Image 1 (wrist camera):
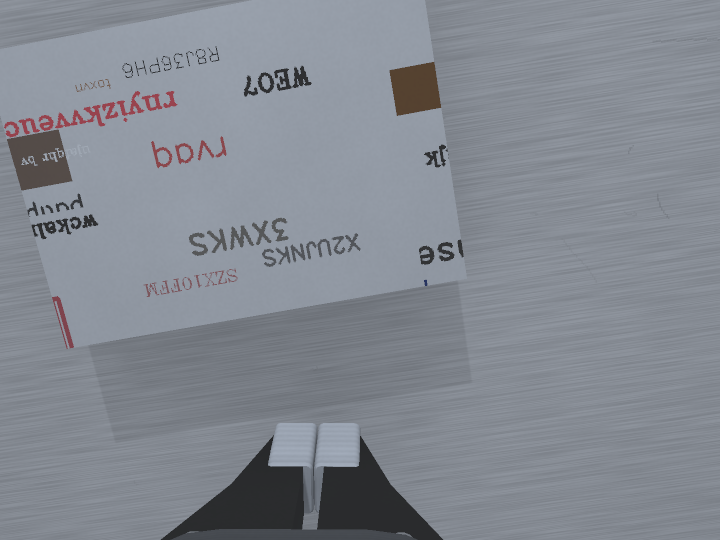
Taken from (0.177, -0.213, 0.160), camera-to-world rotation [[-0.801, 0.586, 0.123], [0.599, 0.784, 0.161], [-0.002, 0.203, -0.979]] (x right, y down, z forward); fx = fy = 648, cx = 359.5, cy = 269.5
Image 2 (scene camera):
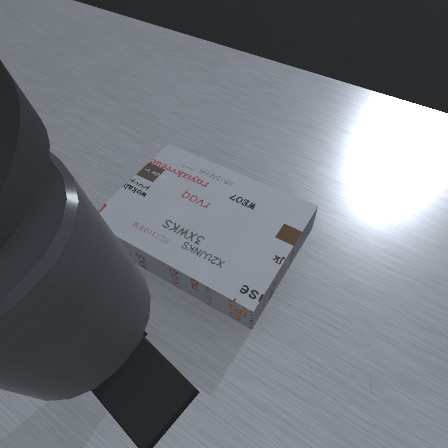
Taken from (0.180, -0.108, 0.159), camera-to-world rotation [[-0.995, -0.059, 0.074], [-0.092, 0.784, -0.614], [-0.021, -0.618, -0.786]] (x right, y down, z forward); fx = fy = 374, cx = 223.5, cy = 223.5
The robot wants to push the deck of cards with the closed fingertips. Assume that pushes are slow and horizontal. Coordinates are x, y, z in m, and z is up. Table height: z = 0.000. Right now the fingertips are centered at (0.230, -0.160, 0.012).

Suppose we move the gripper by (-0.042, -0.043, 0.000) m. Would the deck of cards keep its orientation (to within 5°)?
No
